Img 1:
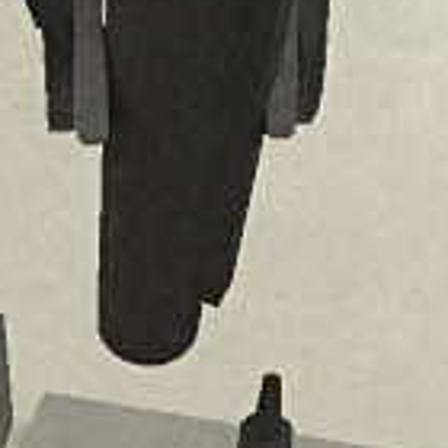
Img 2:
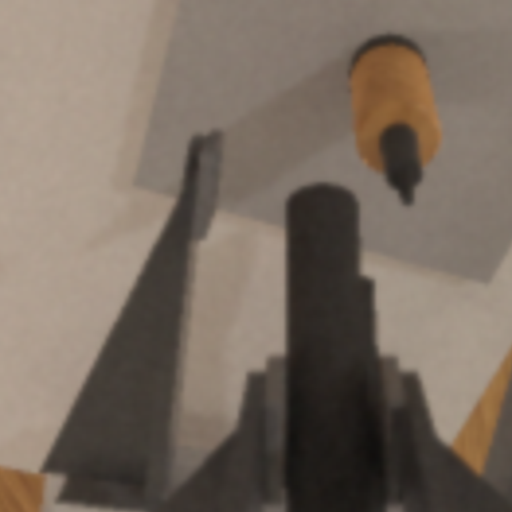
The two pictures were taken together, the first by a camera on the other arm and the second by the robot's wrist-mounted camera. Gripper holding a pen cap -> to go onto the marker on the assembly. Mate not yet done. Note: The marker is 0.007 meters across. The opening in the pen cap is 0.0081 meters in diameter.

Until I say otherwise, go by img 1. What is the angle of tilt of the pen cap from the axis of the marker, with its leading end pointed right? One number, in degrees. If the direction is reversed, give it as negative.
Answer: -4
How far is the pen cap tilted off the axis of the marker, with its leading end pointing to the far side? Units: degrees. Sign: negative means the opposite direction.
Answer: 20
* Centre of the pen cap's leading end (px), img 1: (148,323)
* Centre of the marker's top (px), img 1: (272,378)
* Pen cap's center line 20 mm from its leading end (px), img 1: (159,212)
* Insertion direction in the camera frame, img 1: [-0.06, 0.80, 0.60]
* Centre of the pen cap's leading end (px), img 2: (321,204)
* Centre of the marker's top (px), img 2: (408,201)
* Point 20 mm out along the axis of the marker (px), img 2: (419,276)
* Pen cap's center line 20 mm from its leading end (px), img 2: (324,319)
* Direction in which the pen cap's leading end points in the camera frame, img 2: [-0.02, -0.87, 0.50]
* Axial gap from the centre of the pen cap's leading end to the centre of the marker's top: 6.2 mm
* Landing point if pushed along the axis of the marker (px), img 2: (321,183)
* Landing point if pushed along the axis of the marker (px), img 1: (147,366)
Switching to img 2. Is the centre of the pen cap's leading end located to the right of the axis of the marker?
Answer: No
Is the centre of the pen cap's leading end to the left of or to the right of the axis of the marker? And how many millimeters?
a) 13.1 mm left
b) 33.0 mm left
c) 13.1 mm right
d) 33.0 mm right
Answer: a
